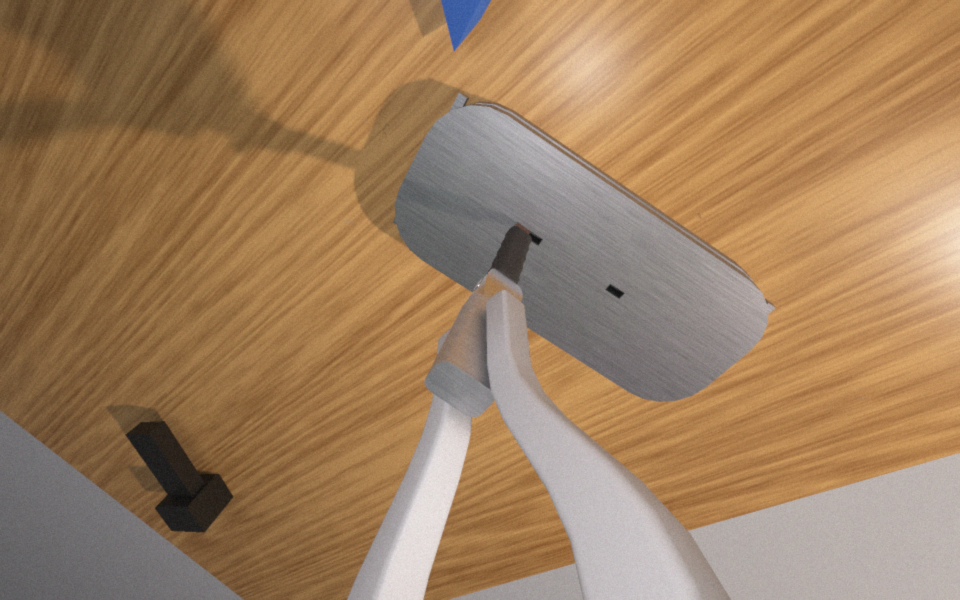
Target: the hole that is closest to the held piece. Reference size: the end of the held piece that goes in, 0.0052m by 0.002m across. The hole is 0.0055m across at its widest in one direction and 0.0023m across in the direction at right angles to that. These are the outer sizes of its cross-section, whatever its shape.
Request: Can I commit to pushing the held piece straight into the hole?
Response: Not yet. Turn the held piece 3.5° counterclockwise, as seen from its back end. Move the held piece 4.5 mm right and 3.0 mm to the far side. Then slide it straight in.
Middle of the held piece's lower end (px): [522, 228]
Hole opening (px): [533, 237]
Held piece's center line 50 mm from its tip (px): [495, 296]
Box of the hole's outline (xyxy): [524, 230, 541, 244]
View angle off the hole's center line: 20.2°
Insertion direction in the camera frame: [0.20, -0.45, 0.87]
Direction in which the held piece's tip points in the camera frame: [0.20, -0.45, 0.87]
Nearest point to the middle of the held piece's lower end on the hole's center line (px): [532, 241]
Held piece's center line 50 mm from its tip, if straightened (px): [495, 296]
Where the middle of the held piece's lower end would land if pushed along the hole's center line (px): [523, 225]
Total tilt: 0.0°
